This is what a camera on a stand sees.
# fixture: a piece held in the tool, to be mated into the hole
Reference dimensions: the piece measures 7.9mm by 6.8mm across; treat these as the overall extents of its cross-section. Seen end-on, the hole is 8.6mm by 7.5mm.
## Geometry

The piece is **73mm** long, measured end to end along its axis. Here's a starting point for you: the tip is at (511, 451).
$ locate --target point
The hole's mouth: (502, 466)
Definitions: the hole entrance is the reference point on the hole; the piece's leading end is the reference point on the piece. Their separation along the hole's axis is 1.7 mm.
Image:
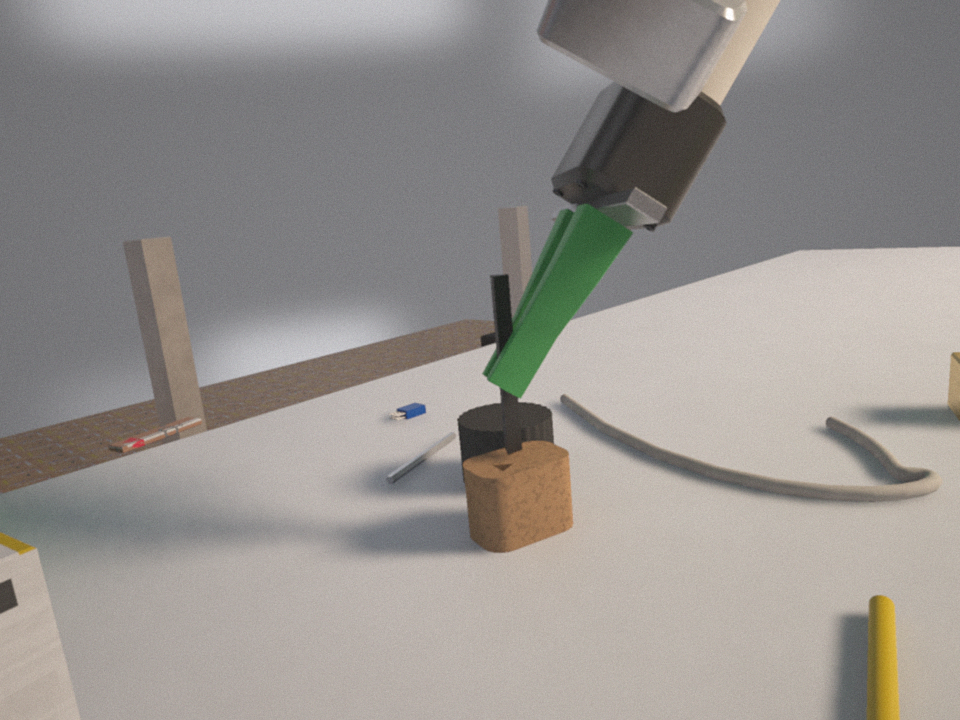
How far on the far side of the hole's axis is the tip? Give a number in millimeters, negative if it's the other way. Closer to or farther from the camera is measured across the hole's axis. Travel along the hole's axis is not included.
+11.4
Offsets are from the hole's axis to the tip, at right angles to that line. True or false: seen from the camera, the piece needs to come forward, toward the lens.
True
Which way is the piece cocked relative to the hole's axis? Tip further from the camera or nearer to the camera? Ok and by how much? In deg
0.0°
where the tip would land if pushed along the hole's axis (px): (512, 455)
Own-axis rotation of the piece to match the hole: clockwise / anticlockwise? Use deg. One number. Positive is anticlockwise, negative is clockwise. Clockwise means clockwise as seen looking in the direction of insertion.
+21.5
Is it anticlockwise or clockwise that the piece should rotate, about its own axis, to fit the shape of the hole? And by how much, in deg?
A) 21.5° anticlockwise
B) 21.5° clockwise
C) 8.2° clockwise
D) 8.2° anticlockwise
A
